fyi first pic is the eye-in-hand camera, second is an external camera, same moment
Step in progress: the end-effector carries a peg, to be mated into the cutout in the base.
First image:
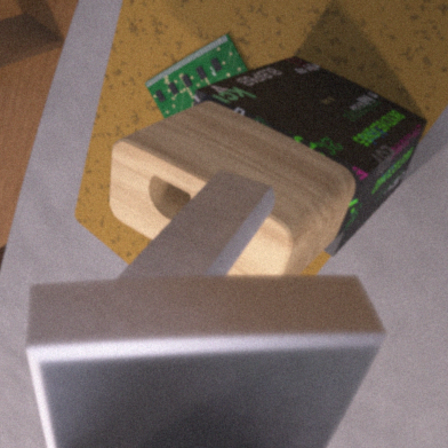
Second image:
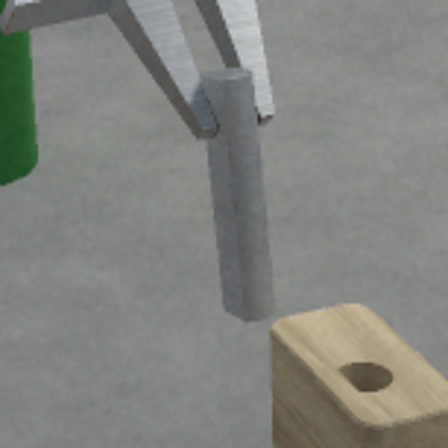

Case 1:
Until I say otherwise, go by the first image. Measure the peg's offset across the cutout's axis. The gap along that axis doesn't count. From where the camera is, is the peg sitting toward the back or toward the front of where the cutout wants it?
front
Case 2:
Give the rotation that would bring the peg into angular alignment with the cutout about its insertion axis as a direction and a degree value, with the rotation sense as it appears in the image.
clockwise 5.2 deg
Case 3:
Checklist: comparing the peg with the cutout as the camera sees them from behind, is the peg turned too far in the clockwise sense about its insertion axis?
No
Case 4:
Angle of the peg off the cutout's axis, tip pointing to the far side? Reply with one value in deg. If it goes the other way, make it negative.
6.2
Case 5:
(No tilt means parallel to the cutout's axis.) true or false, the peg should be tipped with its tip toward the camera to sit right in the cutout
true
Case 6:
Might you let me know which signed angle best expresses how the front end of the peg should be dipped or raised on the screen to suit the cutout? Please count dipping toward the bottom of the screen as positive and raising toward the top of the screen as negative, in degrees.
+8.6°
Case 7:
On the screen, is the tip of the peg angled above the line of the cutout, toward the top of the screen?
Yes
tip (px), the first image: [243, 193]
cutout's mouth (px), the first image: [169, 196]
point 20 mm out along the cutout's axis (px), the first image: [134, 218]
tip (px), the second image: [248, 312]
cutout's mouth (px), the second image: [363, 377]
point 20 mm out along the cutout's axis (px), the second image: [363, 324]
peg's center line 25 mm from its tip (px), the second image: [241, 243]
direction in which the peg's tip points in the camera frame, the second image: [0.12, 0.98, 0.14]
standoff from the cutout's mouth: 13.4 mm
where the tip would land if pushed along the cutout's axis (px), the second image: [249, 347]
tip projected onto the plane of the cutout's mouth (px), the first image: [265, 178]
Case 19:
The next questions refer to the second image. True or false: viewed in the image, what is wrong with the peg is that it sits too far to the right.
False
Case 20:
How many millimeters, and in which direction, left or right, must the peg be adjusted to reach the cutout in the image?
38.6 mm, right
